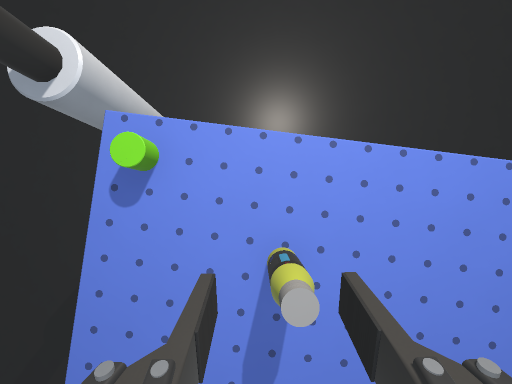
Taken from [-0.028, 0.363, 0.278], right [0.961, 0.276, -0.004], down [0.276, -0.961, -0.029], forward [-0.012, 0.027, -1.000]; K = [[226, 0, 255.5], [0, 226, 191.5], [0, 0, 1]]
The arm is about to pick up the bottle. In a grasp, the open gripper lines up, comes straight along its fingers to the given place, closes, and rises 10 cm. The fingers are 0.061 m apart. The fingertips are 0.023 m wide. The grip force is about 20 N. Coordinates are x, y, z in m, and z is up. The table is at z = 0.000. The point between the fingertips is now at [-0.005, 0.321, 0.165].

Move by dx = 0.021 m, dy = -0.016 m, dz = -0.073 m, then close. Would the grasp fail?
No.

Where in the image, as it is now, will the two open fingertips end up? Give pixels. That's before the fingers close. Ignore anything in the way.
[251, 282] and [326, 281]
